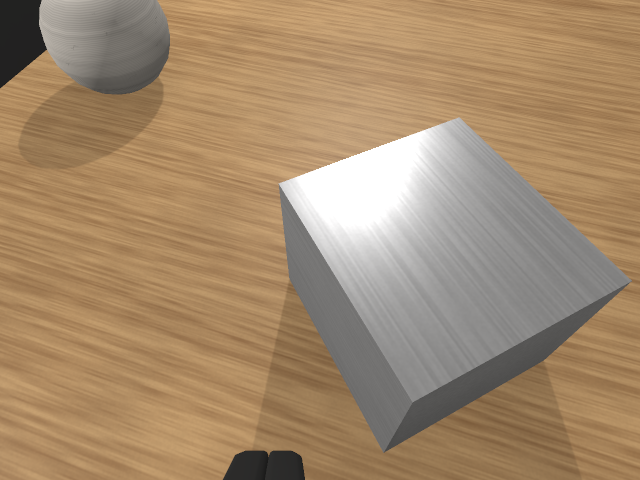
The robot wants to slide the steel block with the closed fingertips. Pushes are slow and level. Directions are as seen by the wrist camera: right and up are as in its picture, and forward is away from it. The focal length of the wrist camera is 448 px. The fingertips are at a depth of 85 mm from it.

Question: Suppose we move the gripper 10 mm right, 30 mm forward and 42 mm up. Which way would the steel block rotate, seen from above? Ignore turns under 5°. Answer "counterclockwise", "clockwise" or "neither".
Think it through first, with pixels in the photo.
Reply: The push goes from [268, 459] to [322, 237].
In the photo, it goes mostly up.
The center of mass is at [422, 279]. Projected to the push's height, it's at [433, 250].
The push's line passes left of the center of mass.
Pushing up, left of the center of mass, turns it clockwise.
Answer: clockwise

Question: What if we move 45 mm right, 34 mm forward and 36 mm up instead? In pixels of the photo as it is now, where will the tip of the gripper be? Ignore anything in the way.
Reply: [453, 263]

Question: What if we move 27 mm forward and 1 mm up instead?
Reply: [281, 402]

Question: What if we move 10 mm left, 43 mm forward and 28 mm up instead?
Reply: [249, 287]

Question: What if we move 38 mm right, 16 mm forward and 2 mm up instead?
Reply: [445, 413]

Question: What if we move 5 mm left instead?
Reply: [245, 459]

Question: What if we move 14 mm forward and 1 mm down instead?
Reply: [275, 435]

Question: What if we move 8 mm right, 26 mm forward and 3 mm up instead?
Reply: [313, 397]
